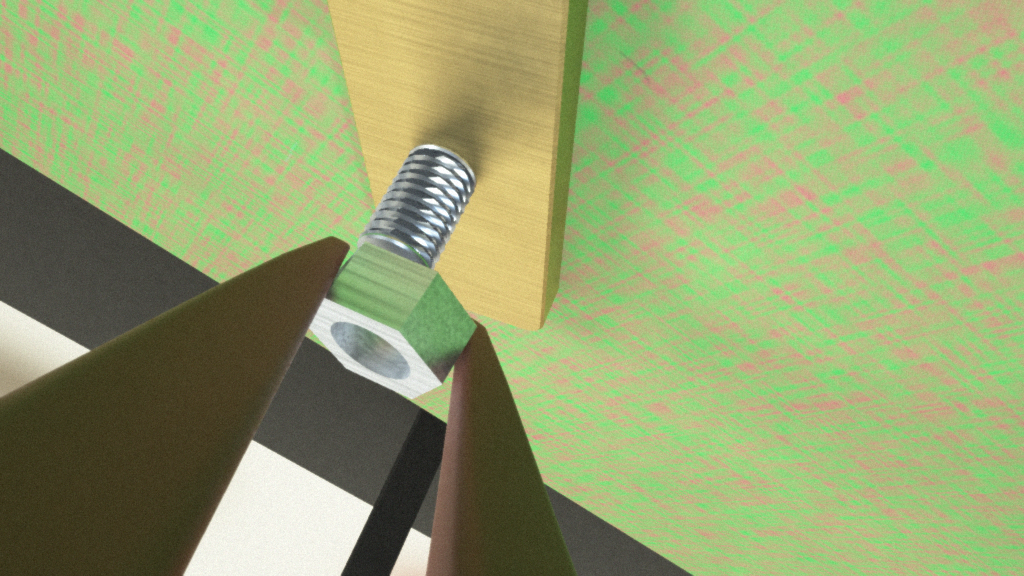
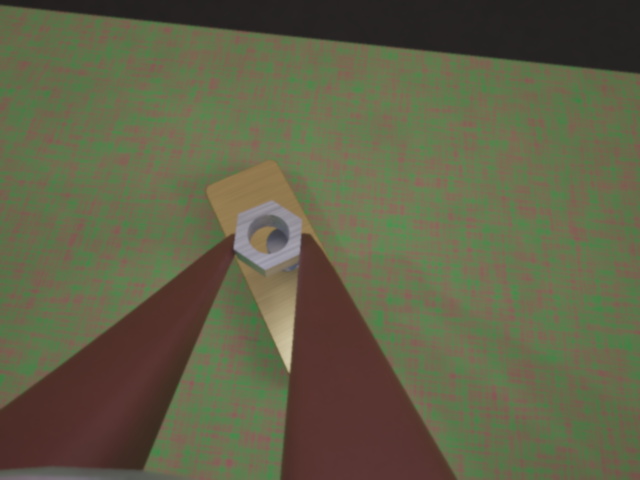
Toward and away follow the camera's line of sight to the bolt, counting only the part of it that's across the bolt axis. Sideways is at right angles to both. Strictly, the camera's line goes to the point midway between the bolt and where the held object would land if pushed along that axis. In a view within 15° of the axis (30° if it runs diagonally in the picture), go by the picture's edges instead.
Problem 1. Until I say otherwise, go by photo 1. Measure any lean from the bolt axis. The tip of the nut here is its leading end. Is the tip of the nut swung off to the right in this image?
Yes.

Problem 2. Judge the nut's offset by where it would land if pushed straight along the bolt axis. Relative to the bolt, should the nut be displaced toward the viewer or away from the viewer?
Away from the viewer

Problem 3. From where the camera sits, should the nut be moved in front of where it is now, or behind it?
behind

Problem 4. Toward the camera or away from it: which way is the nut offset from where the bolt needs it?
Toward

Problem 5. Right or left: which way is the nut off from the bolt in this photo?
It's off to the right.

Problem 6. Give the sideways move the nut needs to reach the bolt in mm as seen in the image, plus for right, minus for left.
-6 mm

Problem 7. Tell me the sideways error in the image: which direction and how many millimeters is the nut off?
Right, 6 mm
